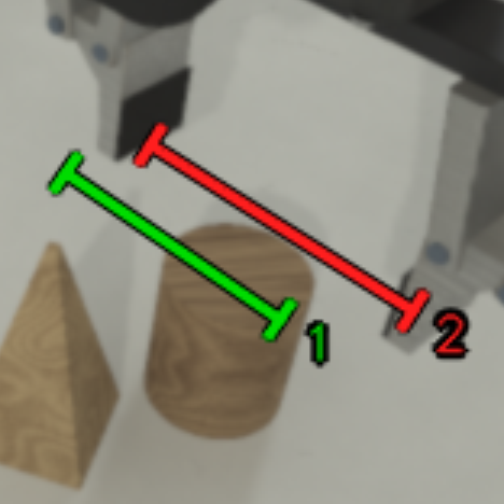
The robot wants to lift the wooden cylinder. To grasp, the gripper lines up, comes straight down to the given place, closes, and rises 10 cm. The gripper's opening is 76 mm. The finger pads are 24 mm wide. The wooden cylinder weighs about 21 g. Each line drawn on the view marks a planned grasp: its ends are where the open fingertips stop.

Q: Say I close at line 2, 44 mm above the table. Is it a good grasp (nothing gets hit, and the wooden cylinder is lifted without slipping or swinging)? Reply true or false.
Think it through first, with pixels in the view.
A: Open fingertips: (150, 145) and (412, 310)
Way in: clear.
Between the pads: nothing. They close 6 mm short of it.
Answer: false
